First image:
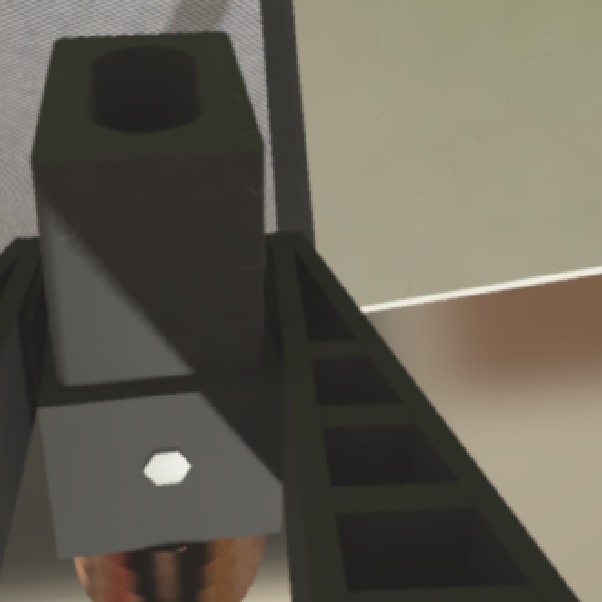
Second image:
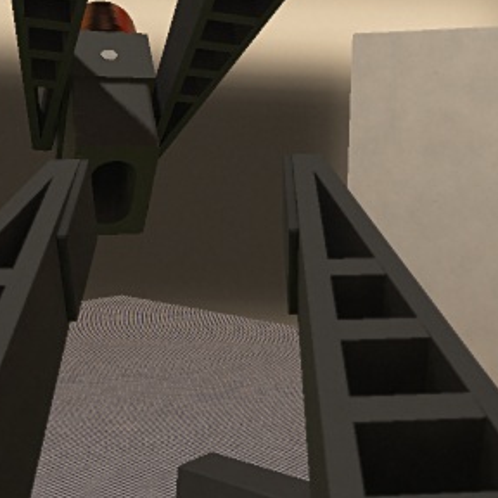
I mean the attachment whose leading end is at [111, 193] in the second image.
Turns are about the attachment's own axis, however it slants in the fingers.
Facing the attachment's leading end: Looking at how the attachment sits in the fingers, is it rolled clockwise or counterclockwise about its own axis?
Counterclockwise
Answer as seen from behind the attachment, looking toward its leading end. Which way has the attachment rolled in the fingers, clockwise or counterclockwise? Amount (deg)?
Clockwise, 6°
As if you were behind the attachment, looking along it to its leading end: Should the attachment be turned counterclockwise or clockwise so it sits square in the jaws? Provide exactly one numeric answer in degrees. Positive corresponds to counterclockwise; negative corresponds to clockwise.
+6
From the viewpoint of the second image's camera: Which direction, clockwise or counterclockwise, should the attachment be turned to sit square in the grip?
Clockwise
